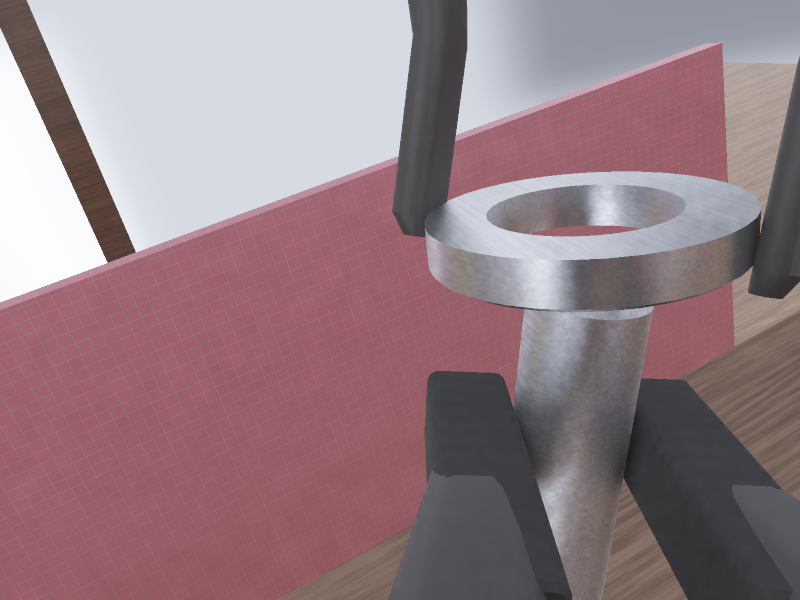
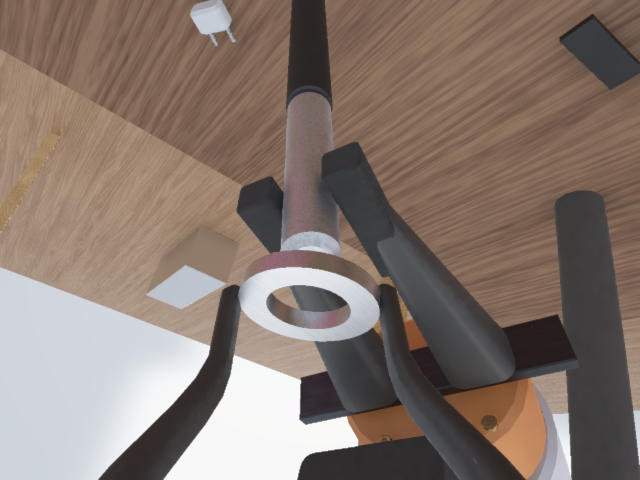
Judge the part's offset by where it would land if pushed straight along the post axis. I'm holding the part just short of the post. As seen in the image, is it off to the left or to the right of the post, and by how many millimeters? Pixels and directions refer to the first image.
To the left, 1.0 mm
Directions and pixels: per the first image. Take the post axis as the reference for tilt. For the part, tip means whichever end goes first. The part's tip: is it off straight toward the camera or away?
Away, by 4°.
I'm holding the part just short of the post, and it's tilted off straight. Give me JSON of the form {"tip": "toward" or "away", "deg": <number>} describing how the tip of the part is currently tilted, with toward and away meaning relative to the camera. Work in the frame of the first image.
{"tip": "away", "deg": 4}
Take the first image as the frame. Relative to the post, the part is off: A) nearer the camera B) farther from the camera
A
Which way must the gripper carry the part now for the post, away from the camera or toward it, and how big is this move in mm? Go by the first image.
Away from the camera, 5.0 mm.
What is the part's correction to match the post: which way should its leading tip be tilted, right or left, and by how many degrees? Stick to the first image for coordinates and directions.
Left, 8 degrees
